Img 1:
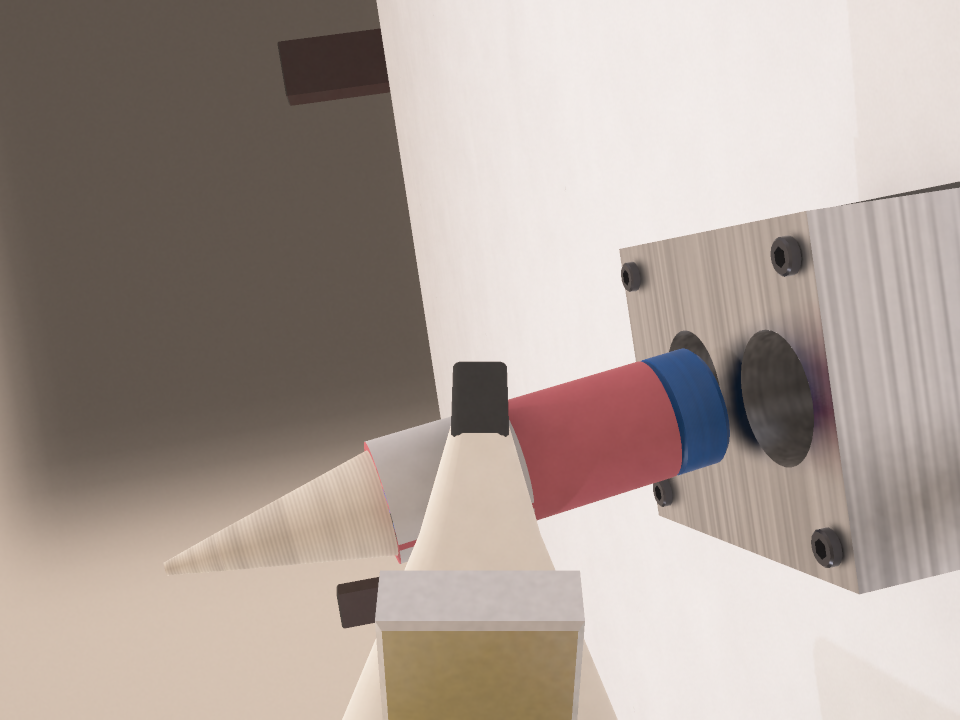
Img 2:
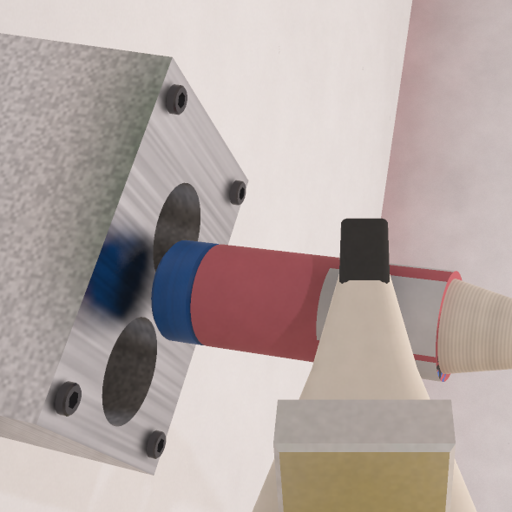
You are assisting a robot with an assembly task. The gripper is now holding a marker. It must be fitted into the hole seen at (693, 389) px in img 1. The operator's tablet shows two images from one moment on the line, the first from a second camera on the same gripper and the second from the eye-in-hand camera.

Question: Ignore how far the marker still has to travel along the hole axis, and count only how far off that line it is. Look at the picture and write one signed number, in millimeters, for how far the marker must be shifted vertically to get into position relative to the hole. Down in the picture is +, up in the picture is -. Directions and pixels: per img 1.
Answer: -2.7 mm
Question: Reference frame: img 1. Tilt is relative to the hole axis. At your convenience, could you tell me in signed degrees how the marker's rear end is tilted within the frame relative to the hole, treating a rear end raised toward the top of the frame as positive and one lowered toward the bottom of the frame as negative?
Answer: -5.8°
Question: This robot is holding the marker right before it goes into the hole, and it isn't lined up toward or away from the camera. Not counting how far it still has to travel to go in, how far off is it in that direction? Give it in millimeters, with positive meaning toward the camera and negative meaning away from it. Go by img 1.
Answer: +11.0 mm
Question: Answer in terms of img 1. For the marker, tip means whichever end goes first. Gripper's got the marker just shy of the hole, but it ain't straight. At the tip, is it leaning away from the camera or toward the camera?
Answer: Toward
